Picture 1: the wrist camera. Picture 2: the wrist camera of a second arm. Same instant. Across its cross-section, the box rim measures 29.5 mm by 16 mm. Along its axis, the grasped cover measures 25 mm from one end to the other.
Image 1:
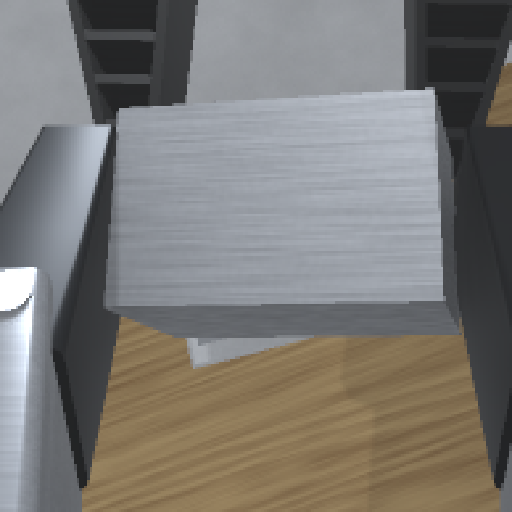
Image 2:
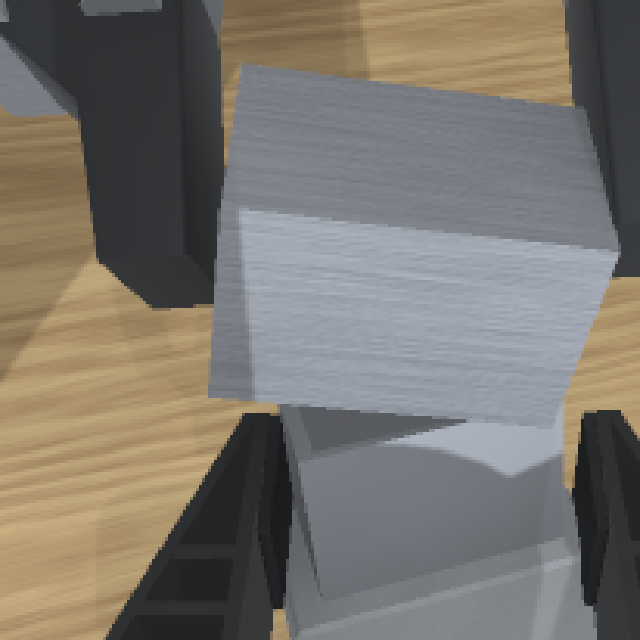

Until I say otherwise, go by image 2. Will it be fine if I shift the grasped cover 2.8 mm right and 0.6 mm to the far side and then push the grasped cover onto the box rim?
No. Tilt the grasped cover's tail end 13 degrees left and 10 degrees to the far side, pivoting on its leading end. Roll it 14 degrees counterclockwise, as seen from its tail end. Then make that move, and push it straight on.
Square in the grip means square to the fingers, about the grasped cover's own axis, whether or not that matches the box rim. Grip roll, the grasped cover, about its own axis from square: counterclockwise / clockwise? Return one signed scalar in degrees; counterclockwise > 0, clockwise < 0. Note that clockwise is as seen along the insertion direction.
-1
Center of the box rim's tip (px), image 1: (293, 255)
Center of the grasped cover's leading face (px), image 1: (316, 247)
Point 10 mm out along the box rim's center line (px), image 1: (294, 253)
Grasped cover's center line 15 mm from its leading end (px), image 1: (289, 219)
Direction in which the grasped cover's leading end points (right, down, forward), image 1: [0.22, 0.41, 0.89]
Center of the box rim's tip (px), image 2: (413, 384)
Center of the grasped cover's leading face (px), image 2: (383, 337)
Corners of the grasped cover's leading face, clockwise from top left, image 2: (228, 252), (532, 284), (551, 429), (207, 399)
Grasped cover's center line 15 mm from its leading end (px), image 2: (405, 233)
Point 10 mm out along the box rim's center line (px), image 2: (407, 312)
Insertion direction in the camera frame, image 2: [0.06, 0.81, 0.58]
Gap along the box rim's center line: 7.5 mm
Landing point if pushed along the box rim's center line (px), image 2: (389, 390)
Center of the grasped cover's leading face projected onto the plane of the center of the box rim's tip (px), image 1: (314, 250)
